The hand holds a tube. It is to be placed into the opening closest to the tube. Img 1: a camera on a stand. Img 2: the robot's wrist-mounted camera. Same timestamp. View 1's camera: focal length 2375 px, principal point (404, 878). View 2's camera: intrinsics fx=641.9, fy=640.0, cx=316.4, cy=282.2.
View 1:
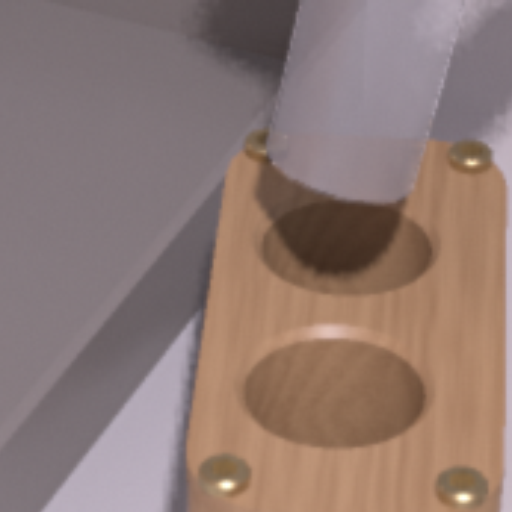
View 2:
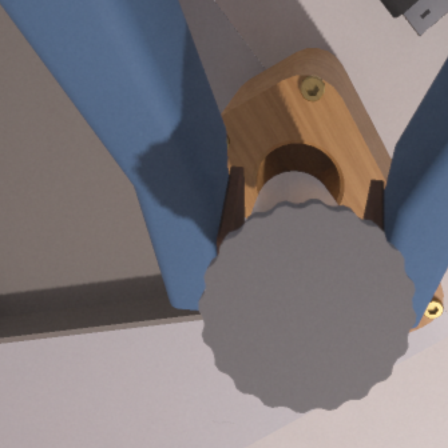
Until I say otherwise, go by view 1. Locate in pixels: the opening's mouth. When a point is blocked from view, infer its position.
(347, 240)

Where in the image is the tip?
(338, 172)

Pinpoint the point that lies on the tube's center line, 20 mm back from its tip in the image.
(375, 32)

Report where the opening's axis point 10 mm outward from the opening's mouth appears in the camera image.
(348, 179)

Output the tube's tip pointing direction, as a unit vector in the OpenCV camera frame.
[-0.26, 0.75, 0.61]

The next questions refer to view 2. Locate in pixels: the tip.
(294, 210)

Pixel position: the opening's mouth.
(297, 185)

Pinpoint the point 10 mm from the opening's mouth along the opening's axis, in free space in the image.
(295, 198)

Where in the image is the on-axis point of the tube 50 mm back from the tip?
(298, 241)

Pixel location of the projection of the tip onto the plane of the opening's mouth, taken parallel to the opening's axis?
(297, 194)

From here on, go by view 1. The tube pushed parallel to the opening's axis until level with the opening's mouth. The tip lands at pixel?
(337, 248)

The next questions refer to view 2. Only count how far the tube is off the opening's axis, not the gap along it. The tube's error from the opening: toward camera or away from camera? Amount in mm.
Away from camera, 2.4 mm.

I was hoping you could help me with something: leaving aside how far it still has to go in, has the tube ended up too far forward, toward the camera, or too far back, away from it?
back

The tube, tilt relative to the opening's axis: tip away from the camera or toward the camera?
Away

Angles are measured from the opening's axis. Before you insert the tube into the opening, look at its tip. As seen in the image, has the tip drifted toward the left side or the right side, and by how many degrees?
The left side, 2 degrees

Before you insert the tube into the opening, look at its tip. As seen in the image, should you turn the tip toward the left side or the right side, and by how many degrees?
The right side, 2 degrees

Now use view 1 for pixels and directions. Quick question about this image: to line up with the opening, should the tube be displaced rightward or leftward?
It should be displaced rightward.

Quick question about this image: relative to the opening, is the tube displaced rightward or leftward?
It's displaced leftward.
